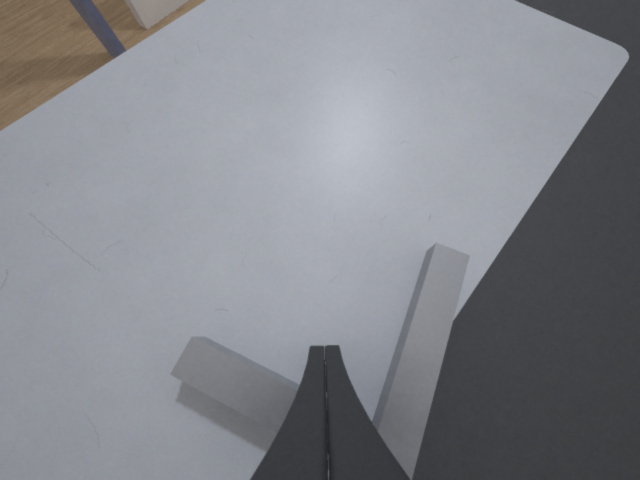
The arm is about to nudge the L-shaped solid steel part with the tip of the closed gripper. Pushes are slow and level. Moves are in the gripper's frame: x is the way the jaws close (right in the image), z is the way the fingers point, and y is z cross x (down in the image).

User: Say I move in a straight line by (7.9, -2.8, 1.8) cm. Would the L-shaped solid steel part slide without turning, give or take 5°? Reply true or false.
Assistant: false

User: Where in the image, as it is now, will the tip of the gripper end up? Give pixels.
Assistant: (489, 274)

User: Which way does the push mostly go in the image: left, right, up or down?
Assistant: right

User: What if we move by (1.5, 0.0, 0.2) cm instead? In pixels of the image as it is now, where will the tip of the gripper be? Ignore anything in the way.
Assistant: (359, 351)

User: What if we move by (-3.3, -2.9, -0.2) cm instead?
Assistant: (239, 297)
